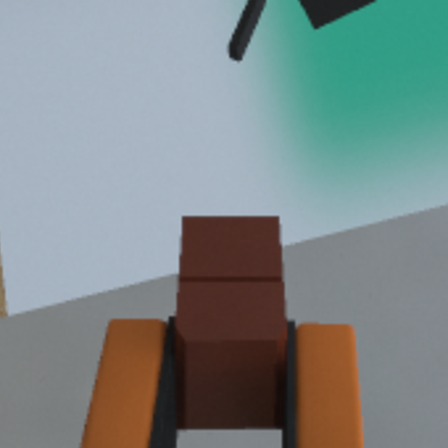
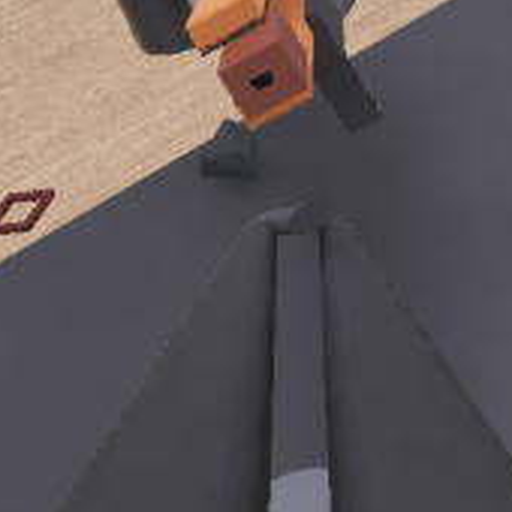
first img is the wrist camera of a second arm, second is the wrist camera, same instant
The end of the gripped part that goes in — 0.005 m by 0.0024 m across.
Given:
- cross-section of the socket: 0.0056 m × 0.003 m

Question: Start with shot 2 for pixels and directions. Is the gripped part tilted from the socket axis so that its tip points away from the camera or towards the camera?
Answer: away

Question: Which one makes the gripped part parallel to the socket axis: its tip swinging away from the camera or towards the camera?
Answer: towards

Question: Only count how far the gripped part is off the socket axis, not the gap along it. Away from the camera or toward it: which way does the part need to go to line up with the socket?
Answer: away

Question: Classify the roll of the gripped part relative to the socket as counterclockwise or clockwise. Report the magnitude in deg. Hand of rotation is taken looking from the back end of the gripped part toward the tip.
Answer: 3.2° clockwise

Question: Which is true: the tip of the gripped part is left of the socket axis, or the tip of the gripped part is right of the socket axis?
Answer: right

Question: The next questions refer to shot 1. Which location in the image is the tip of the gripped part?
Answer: (233, 54)

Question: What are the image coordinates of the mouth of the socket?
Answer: (230, 264)

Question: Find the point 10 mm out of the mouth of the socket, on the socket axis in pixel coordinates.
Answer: (230, 226)

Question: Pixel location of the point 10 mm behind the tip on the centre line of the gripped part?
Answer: (249, 17)

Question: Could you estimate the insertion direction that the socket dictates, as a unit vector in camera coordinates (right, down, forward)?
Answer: [0.04, 0.43, -0.90]

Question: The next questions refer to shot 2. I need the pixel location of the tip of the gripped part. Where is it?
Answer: (258, 225)

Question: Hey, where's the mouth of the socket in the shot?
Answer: (262, 81)

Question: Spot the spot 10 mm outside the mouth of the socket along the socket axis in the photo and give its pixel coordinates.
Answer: (261, 97)

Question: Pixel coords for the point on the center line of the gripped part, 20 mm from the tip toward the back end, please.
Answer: (283, 220)

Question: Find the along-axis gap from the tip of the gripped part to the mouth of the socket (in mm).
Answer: 68.9

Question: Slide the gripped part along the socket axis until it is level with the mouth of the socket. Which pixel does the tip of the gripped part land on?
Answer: (269, 75)

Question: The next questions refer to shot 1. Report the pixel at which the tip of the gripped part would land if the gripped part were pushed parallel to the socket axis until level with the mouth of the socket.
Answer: (234, 253)

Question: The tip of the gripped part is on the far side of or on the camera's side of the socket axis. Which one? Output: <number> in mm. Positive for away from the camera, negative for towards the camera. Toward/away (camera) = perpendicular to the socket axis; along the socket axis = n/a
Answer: -1.9
